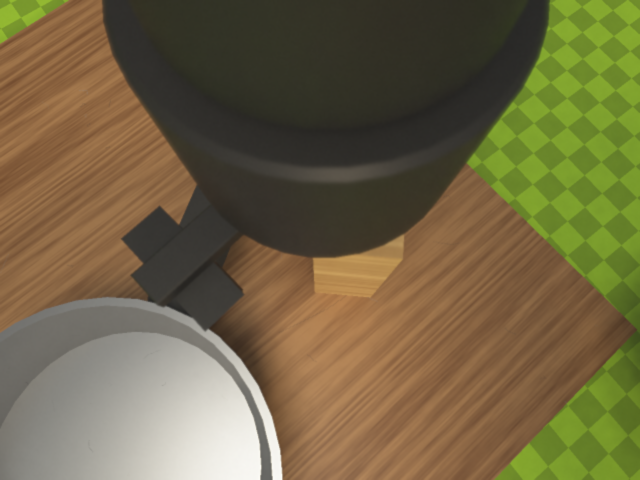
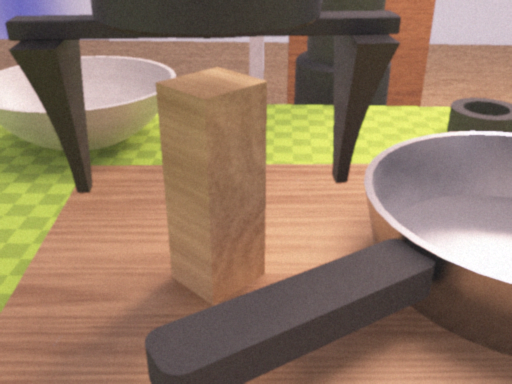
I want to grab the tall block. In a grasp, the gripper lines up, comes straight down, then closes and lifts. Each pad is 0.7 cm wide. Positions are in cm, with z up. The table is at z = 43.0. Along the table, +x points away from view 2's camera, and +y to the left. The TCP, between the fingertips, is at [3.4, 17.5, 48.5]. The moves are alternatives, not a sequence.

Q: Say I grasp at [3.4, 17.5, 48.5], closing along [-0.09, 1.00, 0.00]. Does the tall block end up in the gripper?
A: No

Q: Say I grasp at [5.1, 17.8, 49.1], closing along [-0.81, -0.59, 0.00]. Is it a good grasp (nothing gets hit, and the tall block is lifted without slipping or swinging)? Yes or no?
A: Yes

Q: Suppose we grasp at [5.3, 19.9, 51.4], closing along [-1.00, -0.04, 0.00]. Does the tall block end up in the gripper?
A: No.

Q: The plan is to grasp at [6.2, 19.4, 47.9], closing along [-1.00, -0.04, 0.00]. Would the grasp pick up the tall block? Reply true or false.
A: false

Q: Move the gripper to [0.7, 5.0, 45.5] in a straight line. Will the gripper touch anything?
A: Yes.

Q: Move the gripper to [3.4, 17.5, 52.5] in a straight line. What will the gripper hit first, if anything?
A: Nothing
